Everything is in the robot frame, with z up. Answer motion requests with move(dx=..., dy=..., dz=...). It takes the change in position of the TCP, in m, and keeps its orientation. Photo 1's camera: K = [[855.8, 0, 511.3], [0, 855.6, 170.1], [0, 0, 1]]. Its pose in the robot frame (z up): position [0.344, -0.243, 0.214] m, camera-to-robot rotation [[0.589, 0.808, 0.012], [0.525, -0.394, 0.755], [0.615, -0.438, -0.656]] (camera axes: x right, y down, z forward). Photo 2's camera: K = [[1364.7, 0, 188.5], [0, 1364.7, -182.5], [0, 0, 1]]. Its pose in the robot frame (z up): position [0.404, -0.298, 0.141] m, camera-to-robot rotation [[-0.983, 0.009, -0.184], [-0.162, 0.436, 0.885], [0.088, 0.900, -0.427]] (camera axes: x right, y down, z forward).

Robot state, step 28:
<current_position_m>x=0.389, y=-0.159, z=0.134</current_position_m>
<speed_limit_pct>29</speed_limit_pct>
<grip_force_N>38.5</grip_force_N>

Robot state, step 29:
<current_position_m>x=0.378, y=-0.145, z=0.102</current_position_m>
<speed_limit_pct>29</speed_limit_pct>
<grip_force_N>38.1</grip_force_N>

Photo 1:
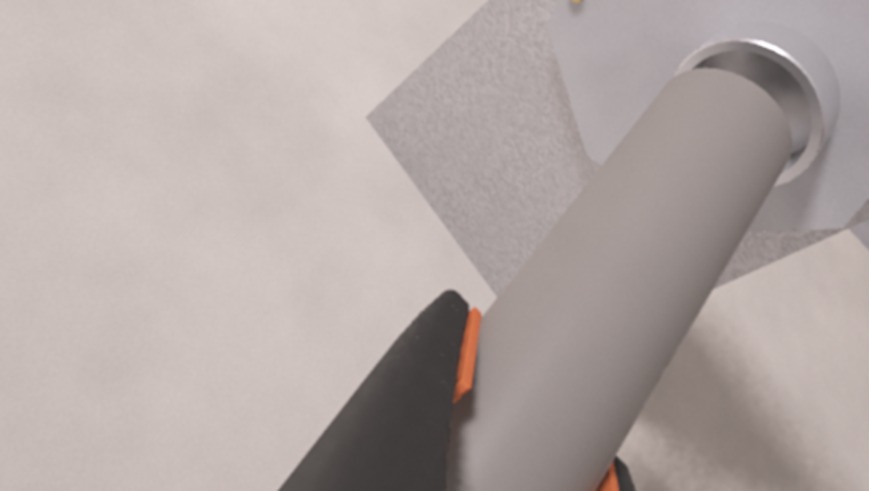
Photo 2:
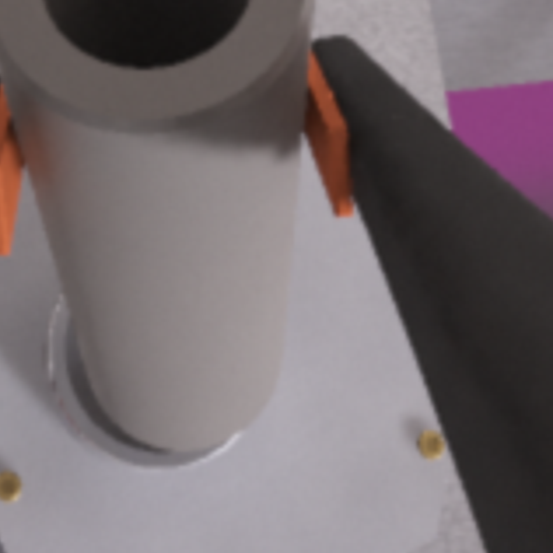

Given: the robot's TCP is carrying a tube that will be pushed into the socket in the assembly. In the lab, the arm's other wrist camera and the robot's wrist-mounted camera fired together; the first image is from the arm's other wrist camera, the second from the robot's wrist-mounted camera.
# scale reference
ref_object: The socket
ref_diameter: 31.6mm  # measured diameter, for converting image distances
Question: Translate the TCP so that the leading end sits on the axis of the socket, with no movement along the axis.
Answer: move(dx=0.002, dy=0.000, dz=-0.001)
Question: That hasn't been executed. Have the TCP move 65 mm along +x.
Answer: move(dx=0.065, dy=0.000, dz=0.000)
